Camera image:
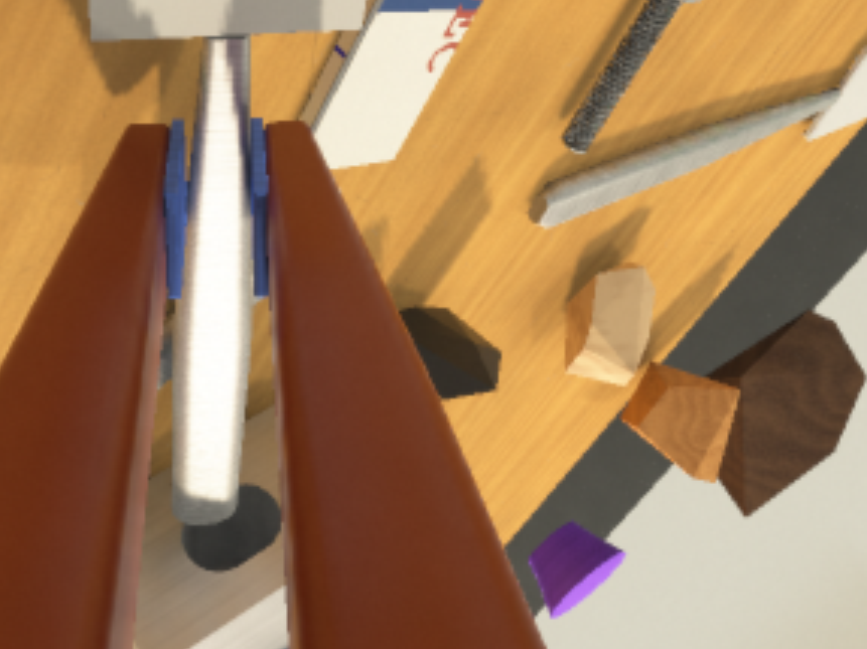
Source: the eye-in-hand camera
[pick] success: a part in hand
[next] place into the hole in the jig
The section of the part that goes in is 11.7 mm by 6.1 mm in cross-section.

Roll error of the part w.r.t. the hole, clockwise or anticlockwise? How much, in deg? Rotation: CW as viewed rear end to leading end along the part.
clockwise, 27 degrees
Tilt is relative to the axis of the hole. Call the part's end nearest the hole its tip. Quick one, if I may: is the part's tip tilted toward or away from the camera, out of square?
Toward
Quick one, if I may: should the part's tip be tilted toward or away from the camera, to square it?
Away
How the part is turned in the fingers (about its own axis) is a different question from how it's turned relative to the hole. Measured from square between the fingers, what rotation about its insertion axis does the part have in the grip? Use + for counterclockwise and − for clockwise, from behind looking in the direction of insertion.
6°
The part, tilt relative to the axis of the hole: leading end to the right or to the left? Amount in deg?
left, 2 degrees
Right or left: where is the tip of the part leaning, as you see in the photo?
left
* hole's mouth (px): [231, 526]
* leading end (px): [203, 515]
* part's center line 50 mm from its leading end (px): [210, 365]
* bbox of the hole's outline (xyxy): [181, 484, 281, 571]
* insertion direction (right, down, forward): [-0.03, 0.66, 0.75]
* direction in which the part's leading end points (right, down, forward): [-0.06, 0.68, 0.73]
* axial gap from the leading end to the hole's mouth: 5.2 mm
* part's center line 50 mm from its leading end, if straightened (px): [201, 373]
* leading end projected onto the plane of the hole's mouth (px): [203, 527]
